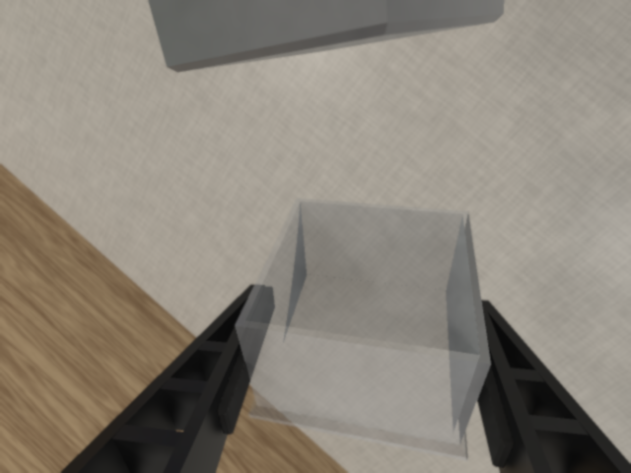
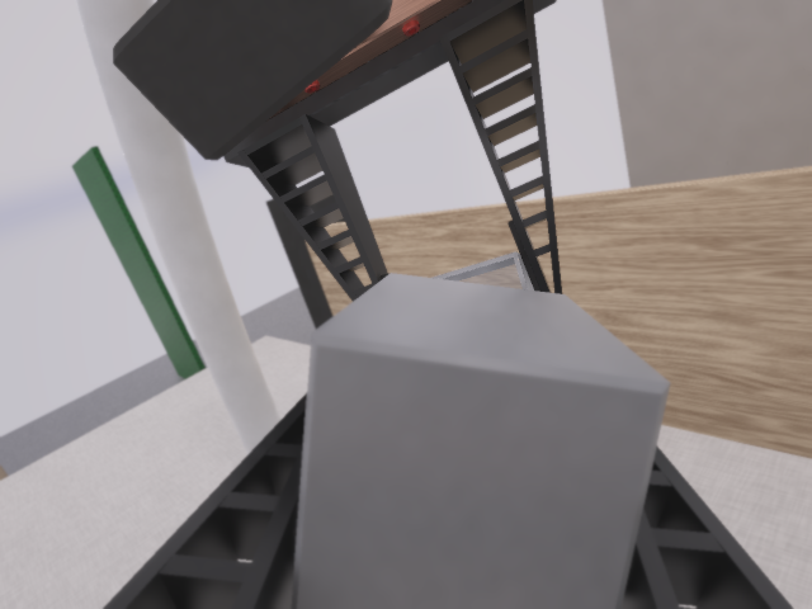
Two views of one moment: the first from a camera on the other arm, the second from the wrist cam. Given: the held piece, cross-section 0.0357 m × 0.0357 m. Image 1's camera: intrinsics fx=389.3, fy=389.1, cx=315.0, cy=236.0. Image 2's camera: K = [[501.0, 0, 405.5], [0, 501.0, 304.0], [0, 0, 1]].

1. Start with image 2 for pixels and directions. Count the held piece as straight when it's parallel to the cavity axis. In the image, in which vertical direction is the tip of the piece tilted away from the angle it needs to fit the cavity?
Up
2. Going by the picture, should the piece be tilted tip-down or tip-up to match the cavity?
tip-down
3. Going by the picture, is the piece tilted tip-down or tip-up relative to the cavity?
tip-up
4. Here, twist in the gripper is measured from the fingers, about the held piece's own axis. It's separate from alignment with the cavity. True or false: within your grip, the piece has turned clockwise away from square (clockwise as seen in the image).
True
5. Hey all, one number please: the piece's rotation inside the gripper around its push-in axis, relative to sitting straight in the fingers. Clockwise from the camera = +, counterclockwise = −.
5°
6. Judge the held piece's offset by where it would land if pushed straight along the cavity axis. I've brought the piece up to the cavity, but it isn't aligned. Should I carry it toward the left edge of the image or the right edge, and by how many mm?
The left edge, 7 mm
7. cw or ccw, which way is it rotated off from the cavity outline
cw
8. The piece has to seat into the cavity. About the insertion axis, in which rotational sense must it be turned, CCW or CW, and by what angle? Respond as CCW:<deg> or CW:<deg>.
CCW:24
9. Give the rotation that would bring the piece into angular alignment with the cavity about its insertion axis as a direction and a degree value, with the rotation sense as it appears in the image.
anticlockwise 24 deg
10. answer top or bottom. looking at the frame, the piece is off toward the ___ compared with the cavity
bottom
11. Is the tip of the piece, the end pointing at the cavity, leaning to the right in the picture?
No
